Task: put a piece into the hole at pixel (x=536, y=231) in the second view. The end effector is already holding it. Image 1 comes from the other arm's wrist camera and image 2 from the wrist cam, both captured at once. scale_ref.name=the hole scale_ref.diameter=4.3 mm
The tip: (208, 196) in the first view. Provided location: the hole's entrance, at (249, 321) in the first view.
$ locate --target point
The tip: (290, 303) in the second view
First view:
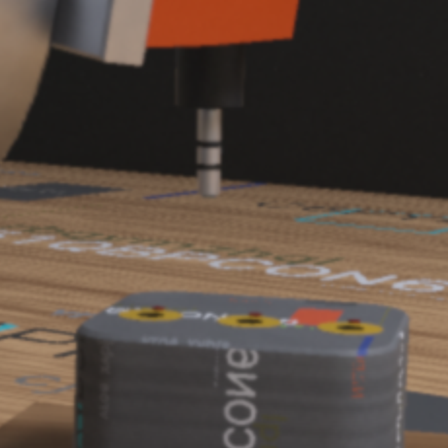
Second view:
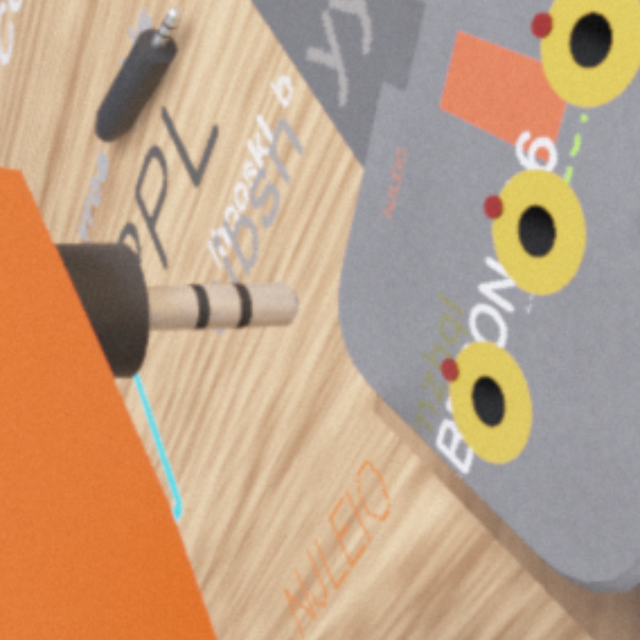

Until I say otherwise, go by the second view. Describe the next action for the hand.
Shift the piece 6 mm up in the image and 5 mm toward the camera. Then guide it straight in.
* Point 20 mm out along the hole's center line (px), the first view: (254, 190)
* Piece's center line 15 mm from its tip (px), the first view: (209, 98)
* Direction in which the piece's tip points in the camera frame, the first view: [-0.01, 0.99, 0.11]
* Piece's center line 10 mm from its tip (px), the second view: (172, 307)
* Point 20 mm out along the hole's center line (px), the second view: (302, 228)
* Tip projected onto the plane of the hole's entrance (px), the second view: (497, 303)
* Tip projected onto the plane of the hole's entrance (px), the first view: (204, 316)
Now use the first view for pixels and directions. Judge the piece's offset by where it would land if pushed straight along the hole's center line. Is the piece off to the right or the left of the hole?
It's off to the left.
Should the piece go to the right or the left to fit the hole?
It should go to the right.
